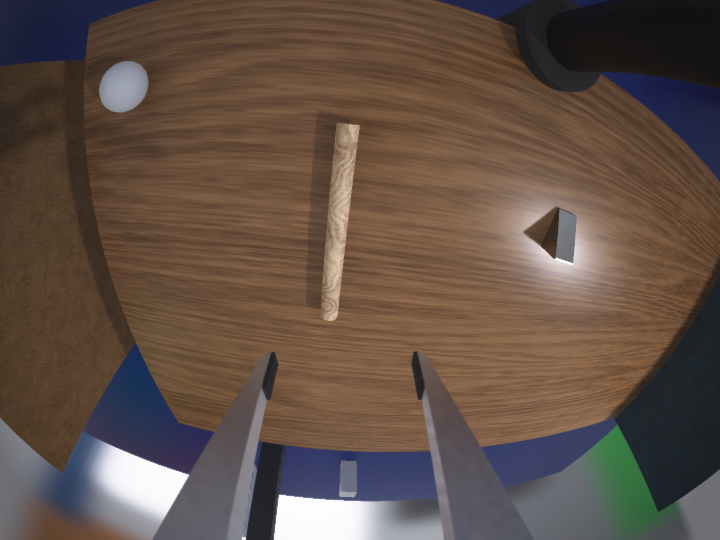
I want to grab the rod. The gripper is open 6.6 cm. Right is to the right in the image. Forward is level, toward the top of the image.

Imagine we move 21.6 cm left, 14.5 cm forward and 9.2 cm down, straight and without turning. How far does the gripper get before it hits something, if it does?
All the way

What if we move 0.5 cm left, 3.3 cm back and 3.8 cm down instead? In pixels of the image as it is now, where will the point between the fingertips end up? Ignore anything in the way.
(338, 349)

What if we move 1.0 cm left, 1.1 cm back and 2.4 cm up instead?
(320, 413)

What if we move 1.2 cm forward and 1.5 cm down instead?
(343, 321)

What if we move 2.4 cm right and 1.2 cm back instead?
(392, 374)

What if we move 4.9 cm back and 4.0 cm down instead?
(347, 363)

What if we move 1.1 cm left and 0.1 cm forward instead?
(320, 357)

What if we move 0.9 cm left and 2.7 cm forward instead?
(319, 317)

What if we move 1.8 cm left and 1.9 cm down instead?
(310, 332)
